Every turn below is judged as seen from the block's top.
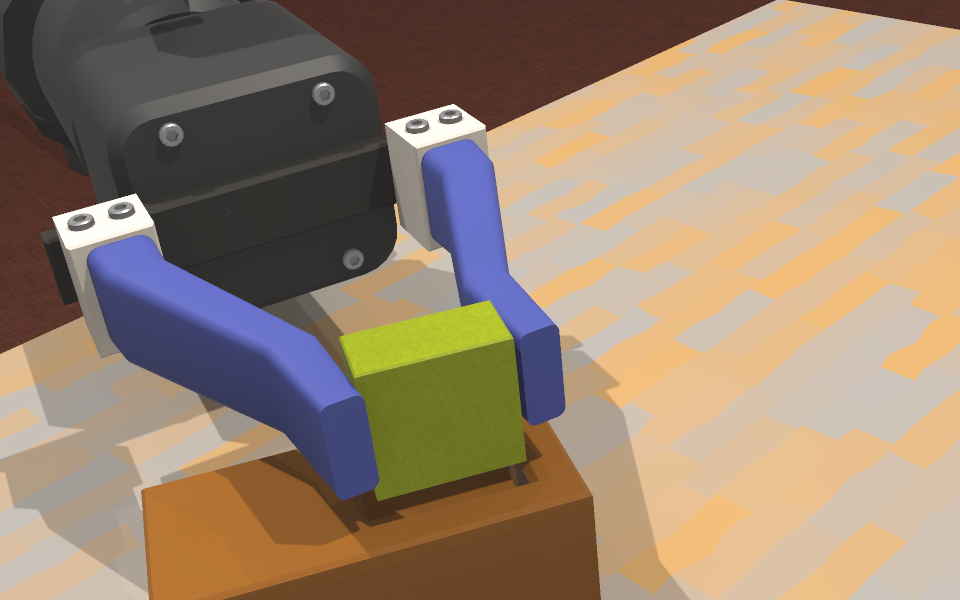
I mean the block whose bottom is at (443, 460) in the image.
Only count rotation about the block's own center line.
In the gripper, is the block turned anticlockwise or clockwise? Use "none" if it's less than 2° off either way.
clockwise
